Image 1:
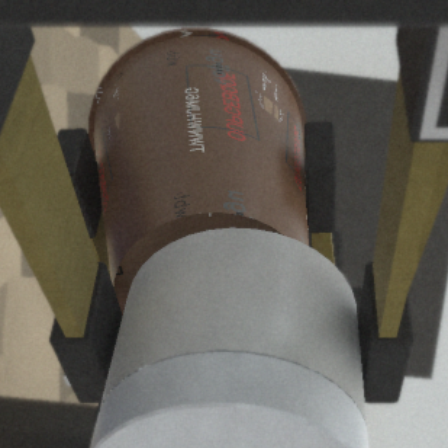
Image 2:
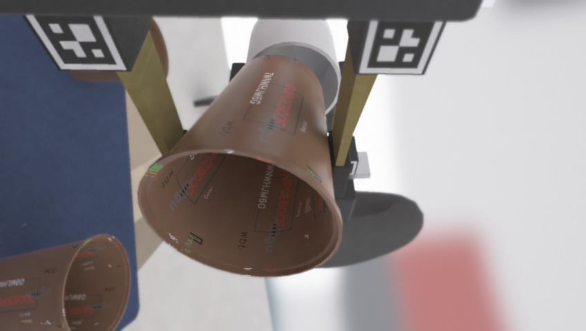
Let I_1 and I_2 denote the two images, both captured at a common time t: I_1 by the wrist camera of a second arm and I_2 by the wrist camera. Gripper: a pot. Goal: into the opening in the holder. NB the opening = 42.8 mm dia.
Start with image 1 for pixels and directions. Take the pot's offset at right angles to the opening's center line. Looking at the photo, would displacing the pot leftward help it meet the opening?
No

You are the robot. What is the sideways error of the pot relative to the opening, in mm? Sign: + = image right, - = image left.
-6.3 mm

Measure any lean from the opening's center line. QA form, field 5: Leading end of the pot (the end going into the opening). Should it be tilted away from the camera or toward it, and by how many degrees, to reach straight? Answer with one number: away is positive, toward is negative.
5°

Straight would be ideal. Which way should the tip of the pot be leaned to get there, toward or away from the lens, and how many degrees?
Away from the lens, 5°
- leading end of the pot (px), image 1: [214, 297]
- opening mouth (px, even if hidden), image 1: [242, 320]
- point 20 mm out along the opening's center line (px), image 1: [247, 257]
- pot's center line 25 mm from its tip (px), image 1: [208, 231]
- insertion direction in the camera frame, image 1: [0.00, 0.72, -0.69]
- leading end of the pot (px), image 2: [278, 97]
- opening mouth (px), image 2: [292, 88]
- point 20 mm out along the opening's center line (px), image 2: [292, 115]
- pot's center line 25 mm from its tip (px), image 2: [268, 131]
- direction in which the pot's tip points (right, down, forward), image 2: [0.13, -0.68, 0.72]
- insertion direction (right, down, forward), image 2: [-0.01, -0.73, 0.68]
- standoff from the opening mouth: 6.5 mm
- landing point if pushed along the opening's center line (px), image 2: [278, 88]
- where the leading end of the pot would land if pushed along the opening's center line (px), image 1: [211, 319]
